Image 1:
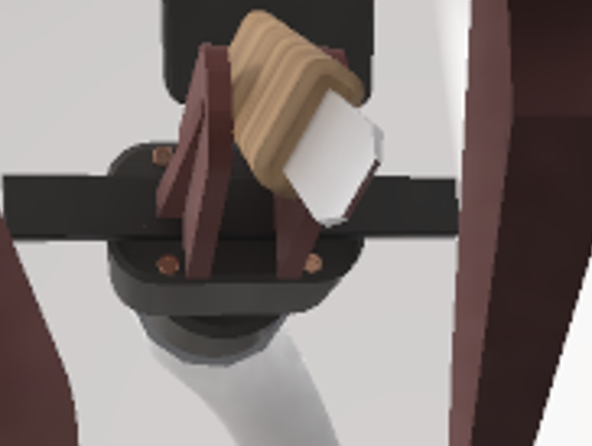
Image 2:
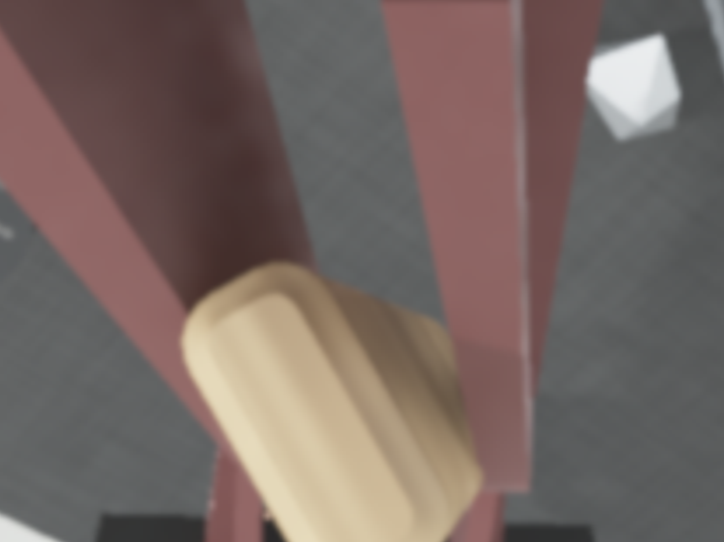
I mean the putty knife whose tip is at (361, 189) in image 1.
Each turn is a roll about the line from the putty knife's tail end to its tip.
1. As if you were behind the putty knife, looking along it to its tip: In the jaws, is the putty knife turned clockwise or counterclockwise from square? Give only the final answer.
Counterclockwise

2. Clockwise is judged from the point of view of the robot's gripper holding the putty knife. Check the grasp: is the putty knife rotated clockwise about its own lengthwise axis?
No

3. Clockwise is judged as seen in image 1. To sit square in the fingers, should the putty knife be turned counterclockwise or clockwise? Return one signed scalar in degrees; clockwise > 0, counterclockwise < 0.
-30

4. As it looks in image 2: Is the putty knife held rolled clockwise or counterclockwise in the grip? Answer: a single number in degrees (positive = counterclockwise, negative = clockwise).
30

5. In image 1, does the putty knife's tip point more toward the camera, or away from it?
Toward
